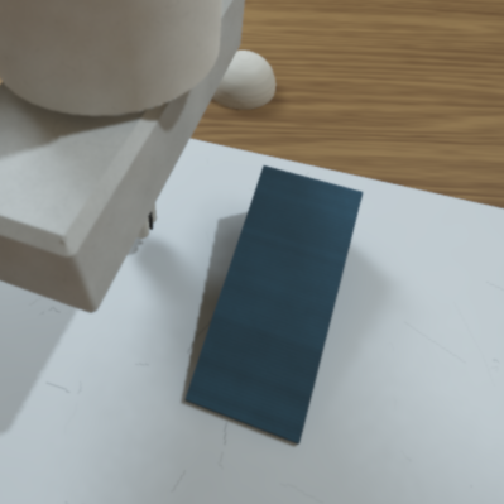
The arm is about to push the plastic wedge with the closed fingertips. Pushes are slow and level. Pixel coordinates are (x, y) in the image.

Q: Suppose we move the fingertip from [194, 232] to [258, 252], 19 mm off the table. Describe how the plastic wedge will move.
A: It slides along with almost no turn.
